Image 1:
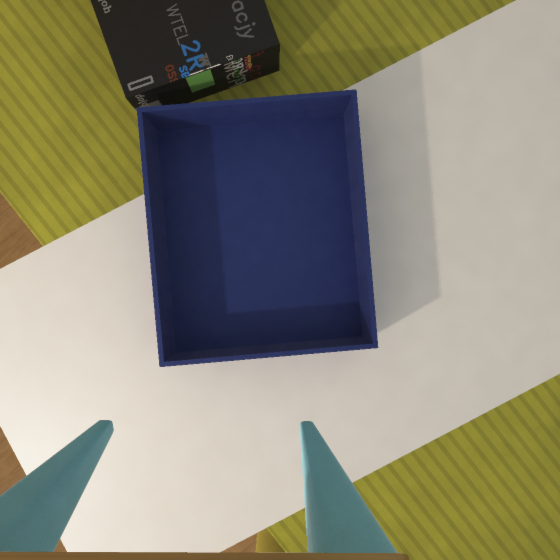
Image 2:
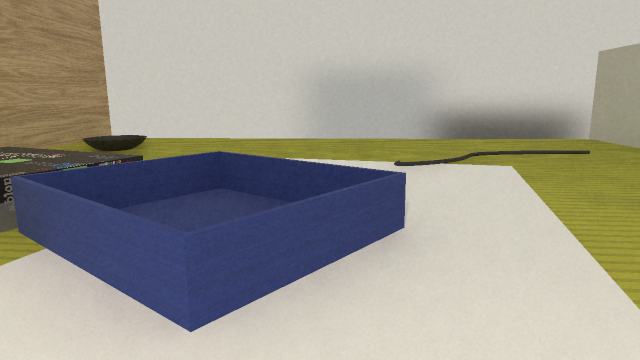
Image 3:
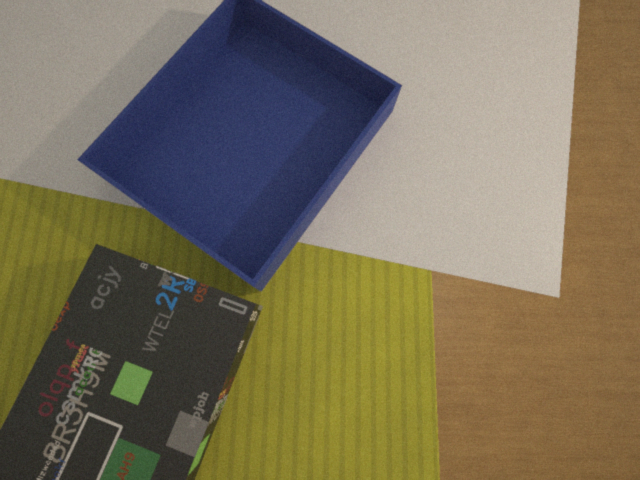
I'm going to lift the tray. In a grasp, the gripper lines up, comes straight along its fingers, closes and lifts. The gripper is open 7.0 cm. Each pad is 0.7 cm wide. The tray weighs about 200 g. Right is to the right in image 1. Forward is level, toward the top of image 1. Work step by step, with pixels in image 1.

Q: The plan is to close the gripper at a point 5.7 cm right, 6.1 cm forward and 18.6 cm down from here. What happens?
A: Open fingertips: (272, 271) and (351, 272)
Their height above the table: 0.9 cm
Way in: a finger hits the tray at (368, 289).
Answer: A finger hits the tray on the way in.
